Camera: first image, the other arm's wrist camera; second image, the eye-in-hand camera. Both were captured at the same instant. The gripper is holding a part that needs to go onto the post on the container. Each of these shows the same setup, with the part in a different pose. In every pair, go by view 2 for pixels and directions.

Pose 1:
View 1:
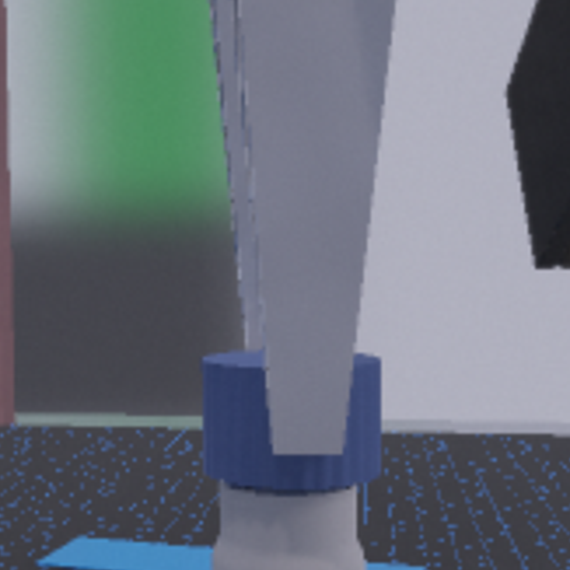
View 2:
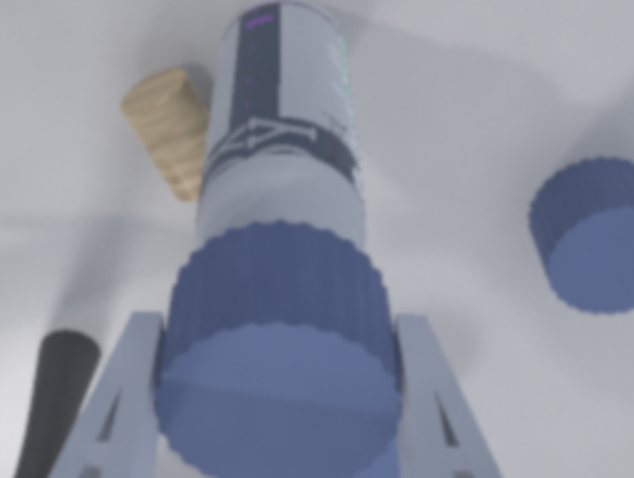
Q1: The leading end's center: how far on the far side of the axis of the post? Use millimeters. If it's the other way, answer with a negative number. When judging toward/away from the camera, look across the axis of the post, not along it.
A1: 1

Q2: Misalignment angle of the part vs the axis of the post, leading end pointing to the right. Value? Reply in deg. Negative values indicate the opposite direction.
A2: 0.3

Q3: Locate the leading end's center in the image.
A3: (279, 307)

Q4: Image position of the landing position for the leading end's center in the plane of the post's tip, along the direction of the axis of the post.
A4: (279, 300)

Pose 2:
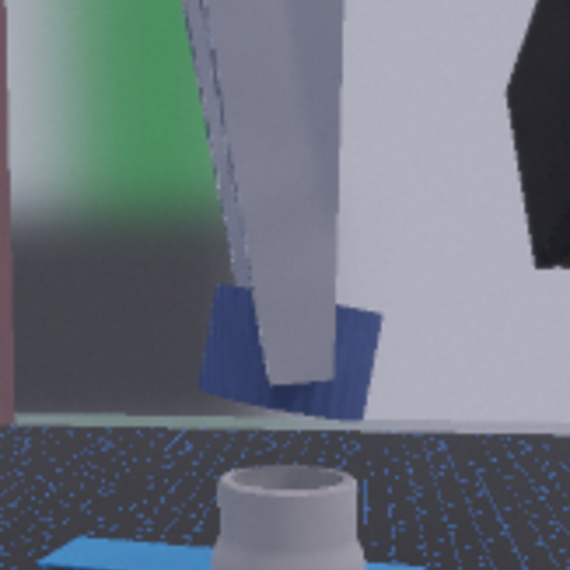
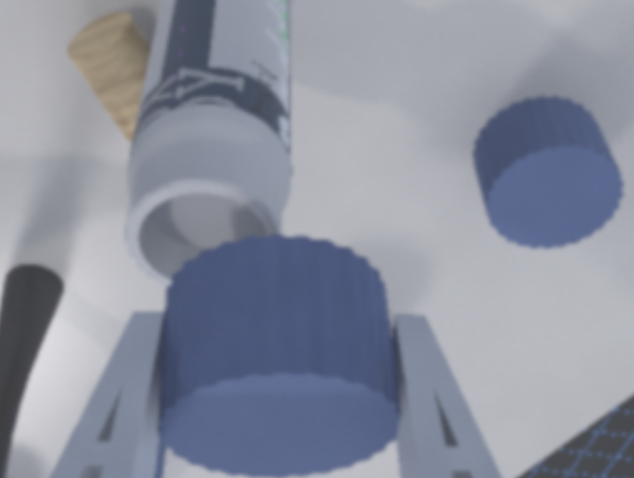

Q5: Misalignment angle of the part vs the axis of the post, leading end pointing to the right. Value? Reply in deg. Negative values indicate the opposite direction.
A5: -2.6

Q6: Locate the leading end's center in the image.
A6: (275, 299)

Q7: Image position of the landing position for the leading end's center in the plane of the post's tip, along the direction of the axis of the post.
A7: (276, 243)
